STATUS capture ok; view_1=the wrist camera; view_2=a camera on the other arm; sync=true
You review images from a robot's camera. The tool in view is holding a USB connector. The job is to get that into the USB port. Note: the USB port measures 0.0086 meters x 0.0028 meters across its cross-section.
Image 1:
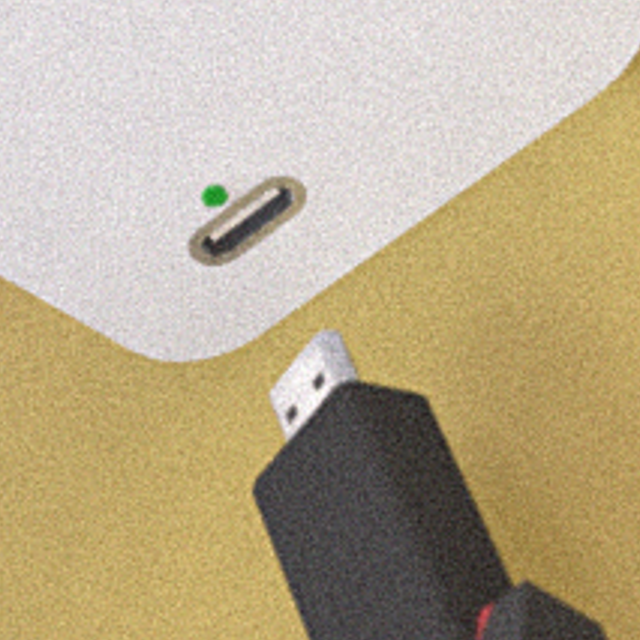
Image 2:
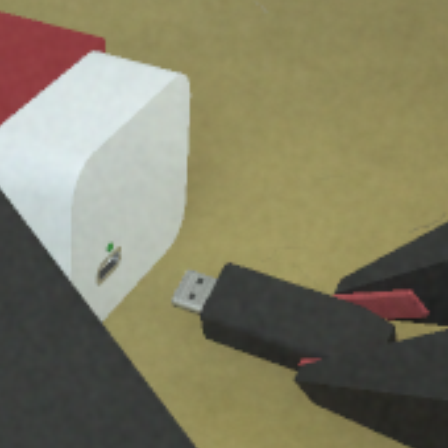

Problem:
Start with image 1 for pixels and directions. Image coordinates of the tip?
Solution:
(304, 365)

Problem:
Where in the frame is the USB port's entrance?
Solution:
(247, 221)

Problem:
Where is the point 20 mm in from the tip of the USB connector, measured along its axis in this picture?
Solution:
(400, 592)

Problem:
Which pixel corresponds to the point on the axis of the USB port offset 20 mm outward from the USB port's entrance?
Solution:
(332, 423)

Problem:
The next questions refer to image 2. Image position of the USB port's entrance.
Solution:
(108, 265)

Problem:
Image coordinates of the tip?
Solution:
(180, 287)

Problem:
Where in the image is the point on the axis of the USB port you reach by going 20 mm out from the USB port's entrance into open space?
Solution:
(205, 299)

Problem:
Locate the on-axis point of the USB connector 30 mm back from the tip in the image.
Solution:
(337, 341)

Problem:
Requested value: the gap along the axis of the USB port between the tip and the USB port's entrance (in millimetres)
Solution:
15 mm

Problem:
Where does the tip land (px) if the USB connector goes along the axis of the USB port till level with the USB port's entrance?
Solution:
(108, 262)

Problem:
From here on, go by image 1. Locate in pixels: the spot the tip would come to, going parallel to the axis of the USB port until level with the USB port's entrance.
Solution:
(242, 218)

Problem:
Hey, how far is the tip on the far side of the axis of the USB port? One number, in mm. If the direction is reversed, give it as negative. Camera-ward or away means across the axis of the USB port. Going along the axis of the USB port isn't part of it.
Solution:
-1

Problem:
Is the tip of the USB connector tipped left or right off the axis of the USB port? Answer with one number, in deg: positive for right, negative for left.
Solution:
-0.2

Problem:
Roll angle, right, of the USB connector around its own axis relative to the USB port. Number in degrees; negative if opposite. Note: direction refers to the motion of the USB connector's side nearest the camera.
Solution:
-21.2

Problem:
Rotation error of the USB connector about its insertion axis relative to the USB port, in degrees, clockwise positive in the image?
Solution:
-21.2

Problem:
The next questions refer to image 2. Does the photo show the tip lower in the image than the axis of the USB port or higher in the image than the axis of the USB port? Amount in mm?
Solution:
0 mm
